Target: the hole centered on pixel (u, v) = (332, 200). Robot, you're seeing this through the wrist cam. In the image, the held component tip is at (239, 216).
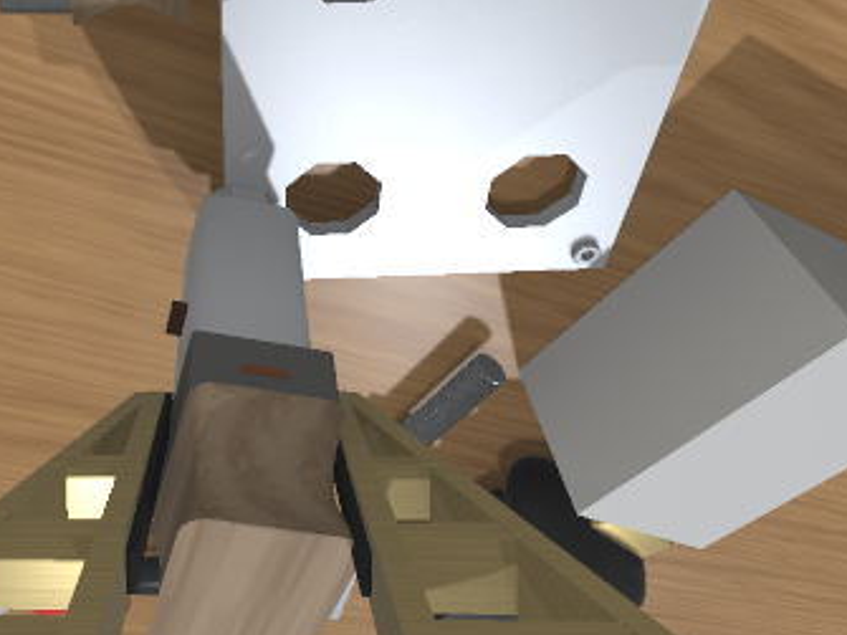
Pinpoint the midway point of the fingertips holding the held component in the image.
(245, 406)

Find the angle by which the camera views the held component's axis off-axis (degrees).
38

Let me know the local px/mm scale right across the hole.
5.7

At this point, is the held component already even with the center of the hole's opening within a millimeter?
yes

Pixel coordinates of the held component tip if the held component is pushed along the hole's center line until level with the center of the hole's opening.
(239, 213)

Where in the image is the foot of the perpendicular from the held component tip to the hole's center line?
(333, 202)

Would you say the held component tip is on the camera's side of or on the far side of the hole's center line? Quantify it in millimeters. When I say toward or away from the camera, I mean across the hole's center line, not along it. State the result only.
0.1 mm to the far side

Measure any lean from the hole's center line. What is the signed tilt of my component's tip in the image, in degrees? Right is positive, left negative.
2°

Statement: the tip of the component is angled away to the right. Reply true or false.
true

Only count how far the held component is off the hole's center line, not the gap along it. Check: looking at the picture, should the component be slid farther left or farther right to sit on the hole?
Farther right

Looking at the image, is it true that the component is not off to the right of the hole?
Yes

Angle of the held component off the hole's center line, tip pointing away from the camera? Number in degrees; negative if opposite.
4

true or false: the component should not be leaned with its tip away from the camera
true
